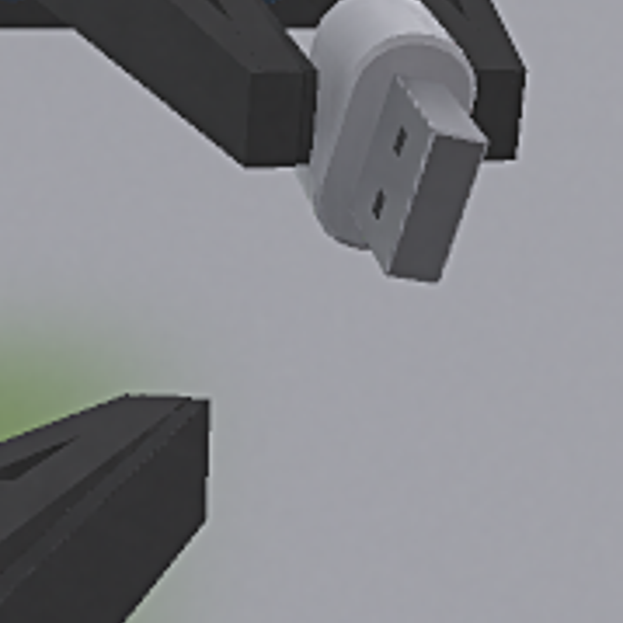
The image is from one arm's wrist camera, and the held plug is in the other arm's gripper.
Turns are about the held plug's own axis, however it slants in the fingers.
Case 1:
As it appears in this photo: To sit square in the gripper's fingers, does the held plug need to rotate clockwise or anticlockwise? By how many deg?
anticlockwise, 12°

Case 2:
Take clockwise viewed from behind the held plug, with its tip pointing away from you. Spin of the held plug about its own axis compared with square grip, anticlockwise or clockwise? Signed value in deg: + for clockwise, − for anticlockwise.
-12

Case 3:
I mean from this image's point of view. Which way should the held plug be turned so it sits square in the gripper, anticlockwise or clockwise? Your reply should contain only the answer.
anticlockwise
